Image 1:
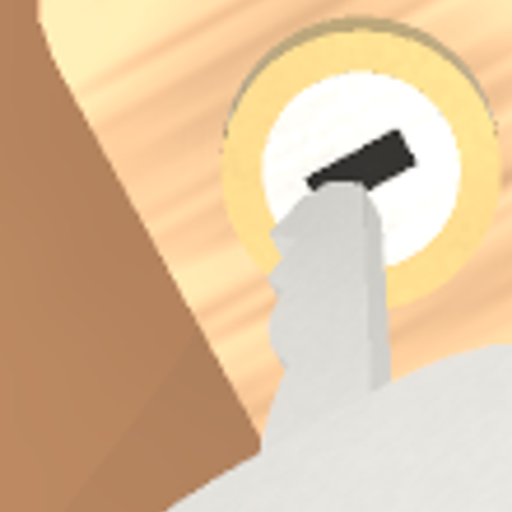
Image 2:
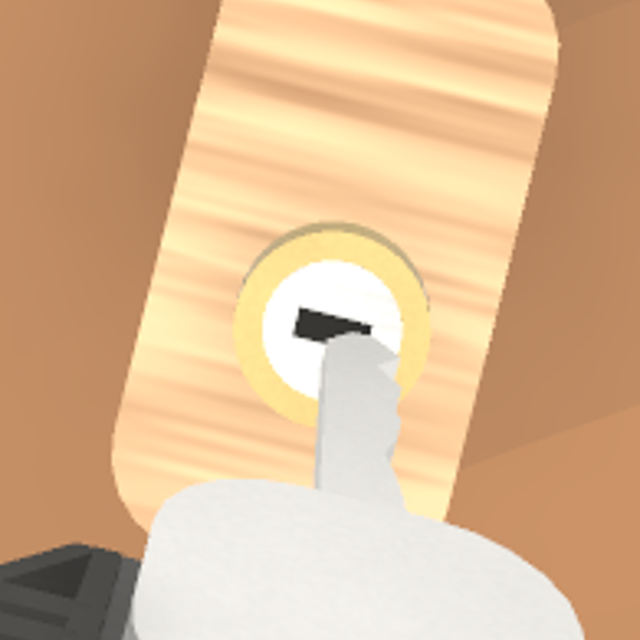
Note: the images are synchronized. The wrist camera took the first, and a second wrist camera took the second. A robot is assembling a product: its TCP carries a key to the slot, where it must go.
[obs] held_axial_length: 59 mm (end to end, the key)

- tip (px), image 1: [325, 207]
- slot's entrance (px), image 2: [332, 330]
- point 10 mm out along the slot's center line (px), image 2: [330, 375]
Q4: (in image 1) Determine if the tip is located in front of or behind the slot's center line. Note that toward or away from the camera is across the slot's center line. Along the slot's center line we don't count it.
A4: behind
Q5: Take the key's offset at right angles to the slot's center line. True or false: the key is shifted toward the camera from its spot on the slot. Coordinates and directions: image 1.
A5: False
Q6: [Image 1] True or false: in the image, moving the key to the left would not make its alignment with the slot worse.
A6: False
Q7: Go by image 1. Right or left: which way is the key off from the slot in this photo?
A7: It's off to the left.
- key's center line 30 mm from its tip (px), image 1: [324, 443]
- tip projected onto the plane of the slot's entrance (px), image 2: [360, 337]
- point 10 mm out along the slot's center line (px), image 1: [363, 234]
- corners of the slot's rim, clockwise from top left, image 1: [304, 177], [397, 126], [418, 164], [324, 215]
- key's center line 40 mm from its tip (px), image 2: [360, 592]
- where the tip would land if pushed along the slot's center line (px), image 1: [325, 191]
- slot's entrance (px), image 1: [361, 170]
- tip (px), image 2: [360, 348]
